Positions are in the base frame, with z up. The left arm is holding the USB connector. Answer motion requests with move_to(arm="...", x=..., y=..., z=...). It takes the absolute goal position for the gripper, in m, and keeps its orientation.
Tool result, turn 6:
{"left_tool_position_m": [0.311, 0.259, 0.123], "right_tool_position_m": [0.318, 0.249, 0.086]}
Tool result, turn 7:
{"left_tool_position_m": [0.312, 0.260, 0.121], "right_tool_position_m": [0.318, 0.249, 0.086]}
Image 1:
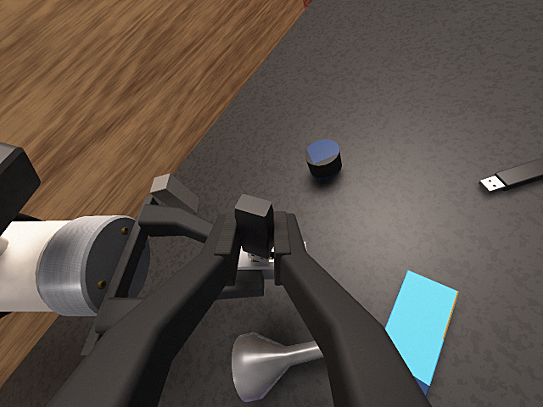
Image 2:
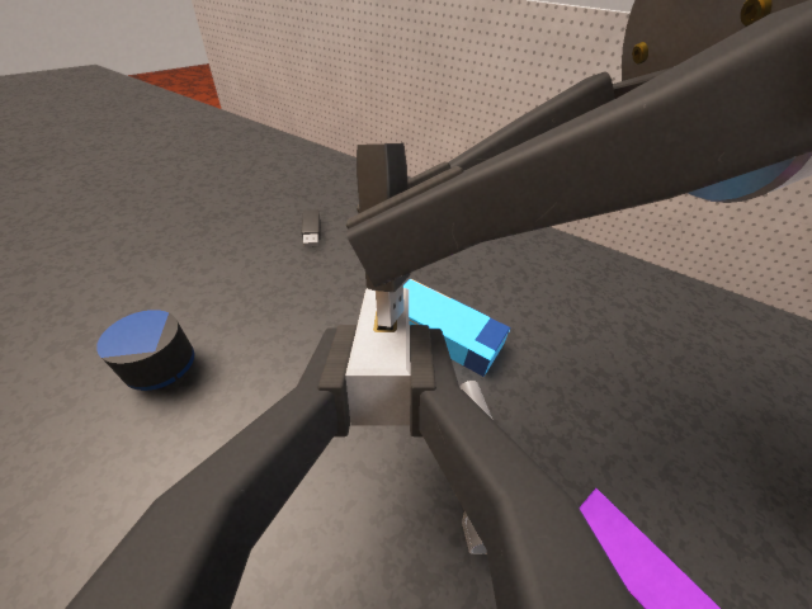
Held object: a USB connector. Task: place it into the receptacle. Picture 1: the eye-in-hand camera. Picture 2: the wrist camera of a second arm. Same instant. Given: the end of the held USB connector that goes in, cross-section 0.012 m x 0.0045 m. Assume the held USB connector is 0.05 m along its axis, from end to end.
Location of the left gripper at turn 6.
[0.311, 0.259, 0.123]
